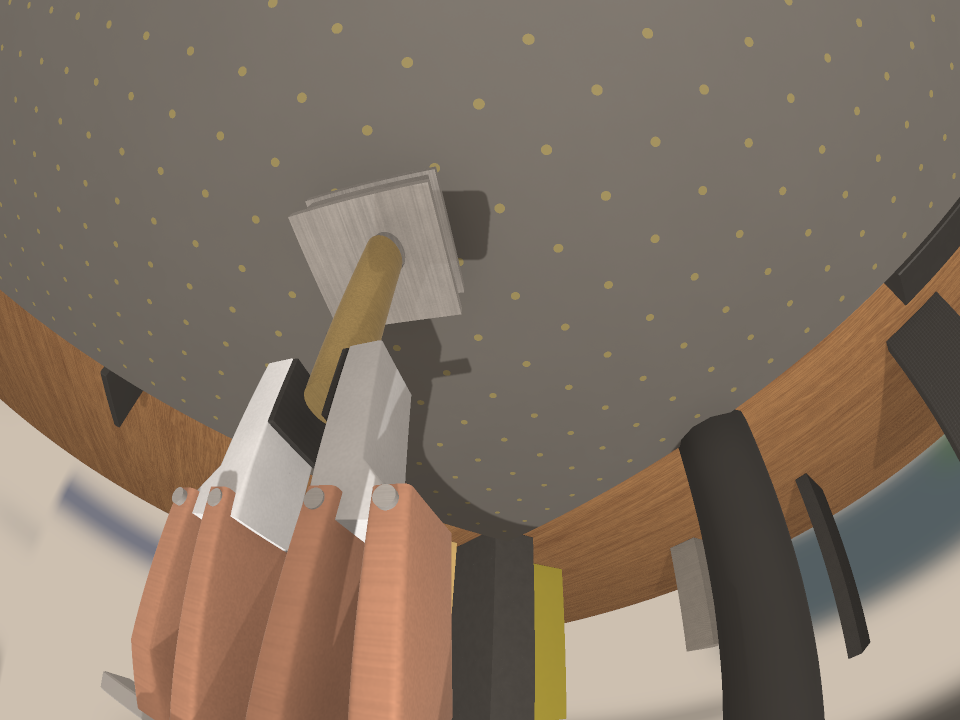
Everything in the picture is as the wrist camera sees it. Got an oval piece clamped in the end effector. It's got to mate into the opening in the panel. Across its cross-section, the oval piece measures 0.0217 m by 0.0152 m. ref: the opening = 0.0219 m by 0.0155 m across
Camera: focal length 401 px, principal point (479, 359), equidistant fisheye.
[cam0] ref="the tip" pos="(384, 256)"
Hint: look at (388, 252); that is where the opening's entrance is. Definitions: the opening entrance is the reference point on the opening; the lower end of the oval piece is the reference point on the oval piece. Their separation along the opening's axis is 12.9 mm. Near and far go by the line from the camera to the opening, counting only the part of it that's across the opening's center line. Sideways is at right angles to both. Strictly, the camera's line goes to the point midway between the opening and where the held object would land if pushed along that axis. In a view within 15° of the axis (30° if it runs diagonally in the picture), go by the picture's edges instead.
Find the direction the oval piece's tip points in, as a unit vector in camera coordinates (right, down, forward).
[0.00, -0.70, 0.71]
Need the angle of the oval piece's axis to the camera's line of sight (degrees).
32°
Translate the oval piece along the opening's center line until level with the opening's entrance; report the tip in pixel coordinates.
(390, 243)
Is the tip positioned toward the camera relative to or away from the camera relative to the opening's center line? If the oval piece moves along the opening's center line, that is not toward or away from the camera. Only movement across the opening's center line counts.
toward
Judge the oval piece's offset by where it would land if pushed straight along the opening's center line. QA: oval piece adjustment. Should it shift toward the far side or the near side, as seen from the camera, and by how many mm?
Far side, 5 mm
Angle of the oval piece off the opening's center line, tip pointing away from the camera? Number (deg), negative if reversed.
0
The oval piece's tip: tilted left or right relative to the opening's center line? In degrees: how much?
left, 3°
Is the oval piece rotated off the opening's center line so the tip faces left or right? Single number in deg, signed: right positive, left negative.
-3
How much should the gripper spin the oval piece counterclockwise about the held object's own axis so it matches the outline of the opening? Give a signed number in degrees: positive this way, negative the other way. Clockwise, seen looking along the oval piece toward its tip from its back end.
-3
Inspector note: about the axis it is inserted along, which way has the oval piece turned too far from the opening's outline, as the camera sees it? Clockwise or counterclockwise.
counterclockwise
